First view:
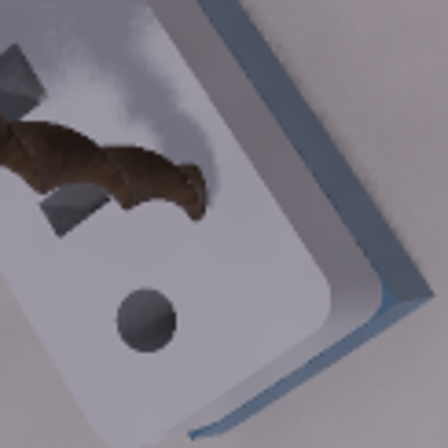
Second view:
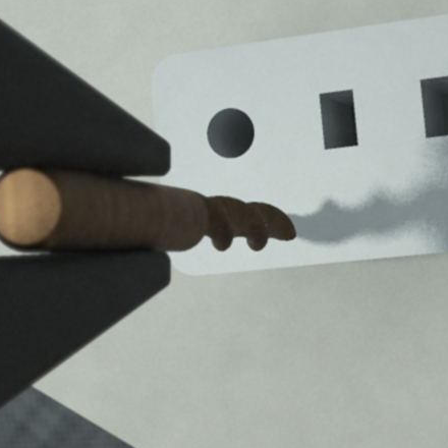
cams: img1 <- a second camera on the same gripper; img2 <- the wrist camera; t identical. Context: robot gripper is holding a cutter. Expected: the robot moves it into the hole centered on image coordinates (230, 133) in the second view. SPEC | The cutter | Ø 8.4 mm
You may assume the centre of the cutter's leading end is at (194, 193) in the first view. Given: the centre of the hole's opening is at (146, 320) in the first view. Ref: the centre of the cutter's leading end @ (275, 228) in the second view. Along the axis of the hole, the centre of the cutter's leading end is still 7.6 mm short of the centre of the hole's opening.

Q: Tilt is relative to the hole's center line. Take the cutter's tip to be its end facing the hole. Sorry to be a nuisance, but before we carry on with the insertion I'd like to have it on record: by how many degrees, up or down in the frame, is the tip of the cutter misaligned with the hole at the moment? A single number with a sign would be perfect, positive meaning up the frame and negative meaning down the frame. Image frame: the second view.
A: -2°
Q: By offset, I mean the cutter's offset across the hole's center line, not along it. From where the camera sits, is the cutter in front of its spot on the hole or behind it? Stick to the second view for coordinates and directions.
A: in front
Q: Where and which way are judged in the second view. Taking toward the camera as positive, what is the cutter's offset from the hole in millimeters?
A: 12.8 mm
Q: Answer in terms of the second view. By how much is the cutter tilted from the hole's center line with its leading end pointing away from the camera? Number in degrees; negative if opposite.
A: 4
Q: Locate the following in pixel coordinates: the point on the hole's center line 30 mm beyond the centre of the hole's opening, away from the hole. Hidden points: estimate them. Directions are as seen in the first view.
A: (54, 330)
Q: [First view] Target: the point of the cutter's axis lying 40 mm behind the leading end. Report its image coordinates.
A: (46, 159)
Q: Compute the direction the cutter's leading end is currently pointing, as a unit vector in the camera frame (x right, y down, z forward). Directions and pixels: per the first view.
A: [0.43, 0.13, 0.89]
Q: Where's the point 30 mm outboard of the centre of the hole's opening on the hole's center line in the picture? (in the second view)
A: (165, 120)
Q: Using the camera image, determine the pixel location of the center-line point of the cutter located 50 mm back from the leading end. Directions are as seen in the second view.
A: (188, 220)
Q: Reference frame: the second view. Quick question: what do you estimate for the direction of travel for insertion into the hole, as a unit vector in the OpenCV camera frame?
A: [0.24, 0.00, 0.97]
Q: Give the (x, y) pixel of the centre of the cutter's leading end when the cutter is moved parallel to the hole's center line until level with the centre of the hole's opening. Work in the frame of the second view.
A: (287, 227)
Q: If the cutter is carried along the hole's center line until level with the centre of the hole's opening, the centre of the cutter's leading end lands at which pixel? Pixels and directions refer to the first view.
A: (213, 195)
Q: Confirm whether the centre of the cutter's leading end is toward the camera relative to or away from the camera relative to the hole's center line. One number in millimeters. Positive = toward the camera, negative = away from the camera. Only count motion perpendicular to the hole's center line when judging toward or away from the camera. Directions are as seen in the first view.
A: 10.5
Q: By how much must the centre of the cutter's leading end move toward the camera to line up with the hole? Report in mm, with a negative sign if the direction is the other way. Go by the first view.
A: -10.5
